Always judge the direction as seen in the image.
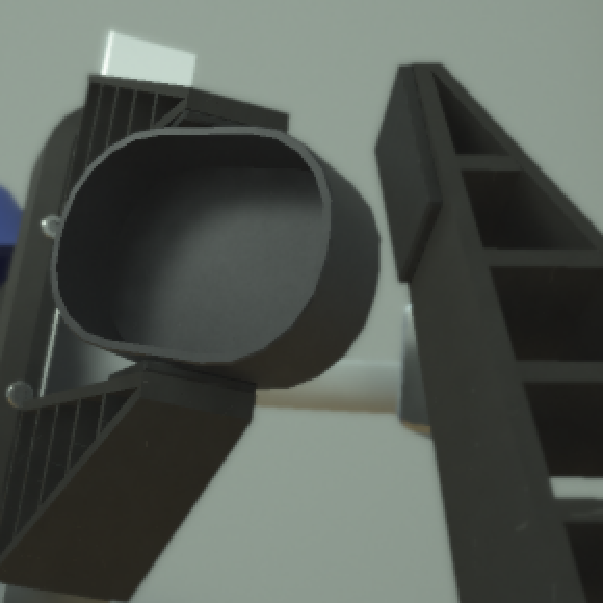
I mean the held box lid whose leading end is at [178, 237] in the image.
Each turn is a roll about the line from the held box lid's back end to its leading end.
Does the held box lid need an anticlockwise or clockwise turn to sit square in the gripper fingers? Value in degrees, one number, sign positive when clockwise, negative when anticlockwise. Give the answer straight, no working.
-5
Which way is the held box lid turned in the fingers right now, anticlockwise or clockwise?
Clockwise
